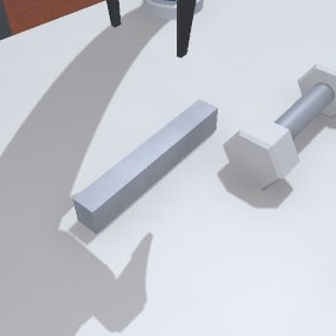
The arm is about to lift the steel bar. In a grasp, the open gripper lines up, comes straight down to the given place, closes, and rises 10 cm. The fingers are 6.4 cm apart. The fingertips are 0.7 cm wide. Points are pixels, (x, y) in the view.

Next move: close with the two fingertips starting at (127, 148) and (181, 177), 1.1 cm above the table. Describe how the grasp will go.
It's held firmly, and lifts cleanly.
